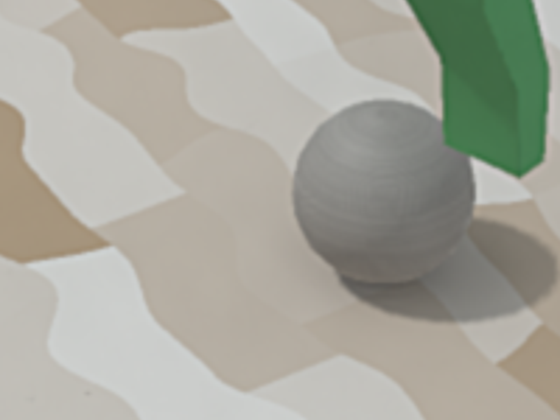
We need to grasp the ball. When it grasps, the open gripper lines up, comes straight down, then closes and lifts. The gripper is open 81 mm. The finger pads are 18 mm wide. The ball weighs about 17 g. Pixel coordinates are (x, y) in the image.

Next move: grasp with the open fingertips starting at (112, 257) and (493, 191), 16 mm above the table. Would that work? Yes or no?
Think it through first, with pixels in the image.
Way in: clear.
The fingers overlap it by 21 mm from their tips.
Width at the pads: 37 mm
Once gripped, the pads press on it head-on.
Weight: about 17 g
Center of mass: (383, 191), 3 mm horizontally from the middle of where it's gripped
The pads can hold that.
Answer: Yes
